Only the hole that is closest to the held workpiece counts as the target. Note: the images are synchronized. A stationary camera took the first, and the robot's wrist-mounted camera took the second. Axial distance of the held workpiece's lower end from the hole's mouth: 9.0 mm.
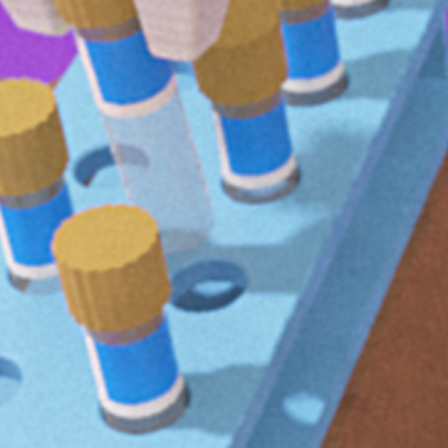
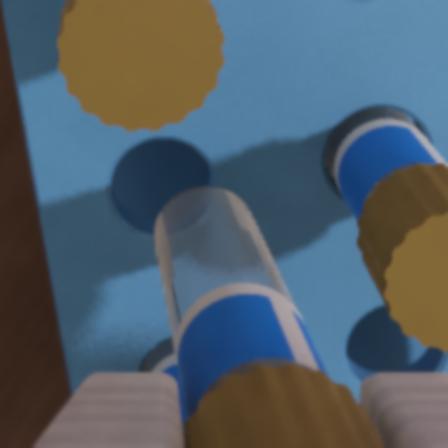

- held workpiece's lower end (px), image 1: (178,228)
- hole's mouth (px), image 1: (206,284)
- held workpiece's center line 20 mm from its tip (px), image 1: (149,135)
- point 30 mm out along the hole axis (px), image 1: (175,136)
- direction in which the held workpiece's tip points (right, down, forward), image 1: [0.14, 0.75, 0.64]
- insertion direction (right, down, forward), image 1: [0.09, 0.79, 0.60]
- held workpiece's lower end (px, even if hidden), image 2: (204,233)
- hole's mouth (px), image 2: (162,189)
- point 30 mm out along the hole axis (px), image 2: (179,306)
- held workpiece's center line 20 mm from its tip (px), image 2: (227,304)
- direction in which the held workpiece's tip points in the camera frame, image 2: [-0.05, -0.17, 0.99]
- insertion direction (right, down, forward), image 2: [-0.02, -0.24, 0.97]
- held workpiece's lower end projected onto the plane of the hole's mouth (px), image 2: (197,202)
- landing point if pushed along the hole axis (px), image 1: (187,271)

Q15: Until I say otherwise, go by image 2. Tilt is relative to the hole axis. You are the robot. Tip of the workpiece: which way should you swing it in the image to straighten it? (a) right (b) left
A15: a

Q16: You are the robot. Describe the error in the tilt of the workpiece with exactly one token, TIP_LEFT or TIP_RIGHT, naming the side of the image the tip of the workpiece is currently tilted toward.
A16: TIP_LEFT

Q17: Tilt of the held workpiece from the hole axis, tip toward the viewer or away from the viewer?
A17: away

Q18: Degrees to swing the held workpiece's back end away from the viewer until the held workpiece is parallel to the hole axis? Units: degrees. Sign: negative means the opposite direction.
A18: 4

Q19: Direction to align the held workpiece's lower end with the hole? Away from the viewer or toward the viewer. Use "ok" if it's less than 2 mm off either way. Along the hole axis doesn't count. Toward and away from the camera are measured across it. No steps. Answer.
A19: toward

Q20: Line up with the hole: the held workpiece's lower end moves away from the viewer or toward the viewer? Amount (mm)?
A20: 3 mm toward

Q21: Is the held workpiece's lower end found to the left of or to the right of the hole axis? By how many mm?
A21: 4 mm right

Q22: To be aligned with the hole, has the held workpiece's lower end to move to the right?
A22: no

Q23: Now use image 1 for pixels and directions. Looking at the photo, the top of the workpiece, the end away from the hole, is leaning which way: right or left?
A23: left

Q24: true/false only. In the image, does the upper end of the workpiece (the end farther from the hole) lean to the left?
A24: true
